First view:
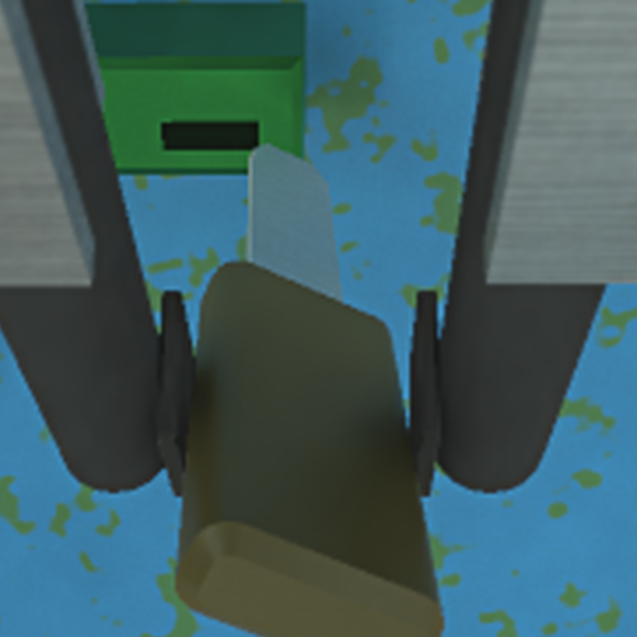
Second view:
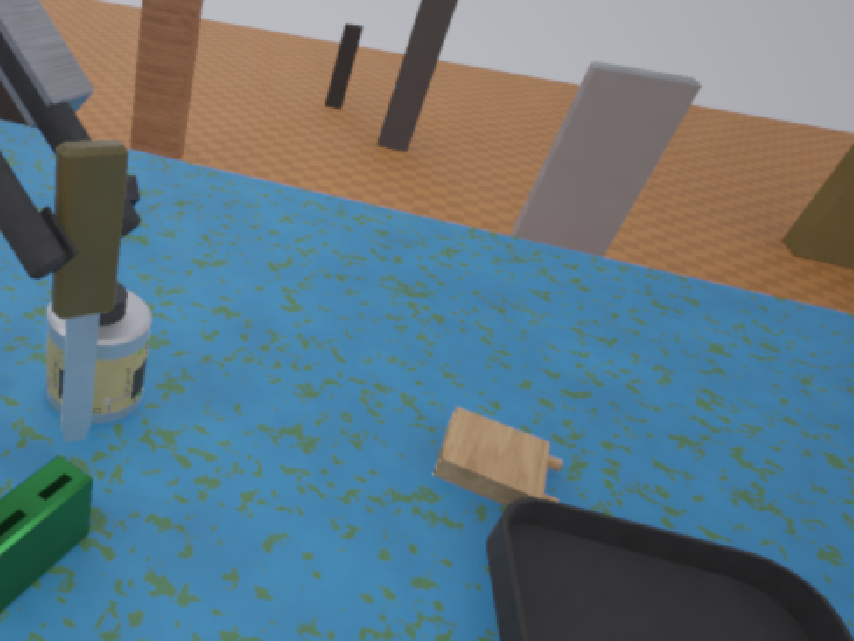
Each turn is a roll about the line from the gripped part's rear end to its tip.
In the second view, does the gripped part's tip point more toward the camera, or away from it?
away

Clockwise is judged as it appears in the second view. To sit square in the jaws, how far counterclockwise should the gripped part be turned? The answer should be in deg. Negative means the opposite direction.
26

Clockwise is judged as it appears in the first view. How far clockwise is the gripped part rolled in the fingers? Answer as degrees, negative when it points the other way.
26

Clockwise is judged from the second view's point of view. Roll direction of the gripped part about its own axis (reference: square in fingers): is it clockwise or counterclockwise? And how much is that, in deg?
26° clockwise
